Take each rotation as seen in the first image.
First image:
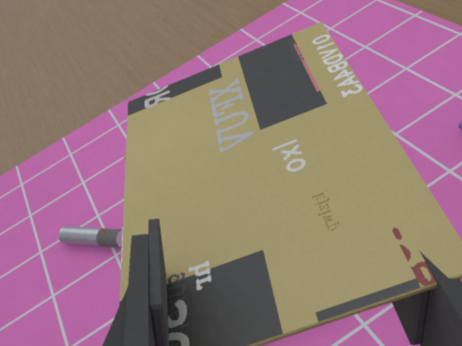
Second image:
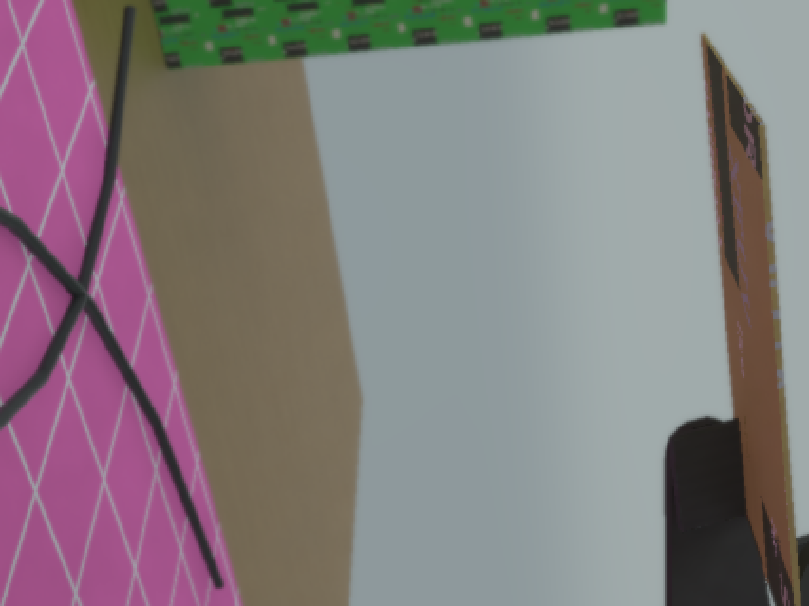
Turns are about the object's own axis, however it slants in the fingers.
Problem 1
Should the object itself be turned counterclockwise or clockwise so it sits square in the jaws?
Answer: clockwise
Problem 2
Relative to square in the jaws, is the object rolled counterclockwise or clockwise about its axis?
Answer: counterclockwise
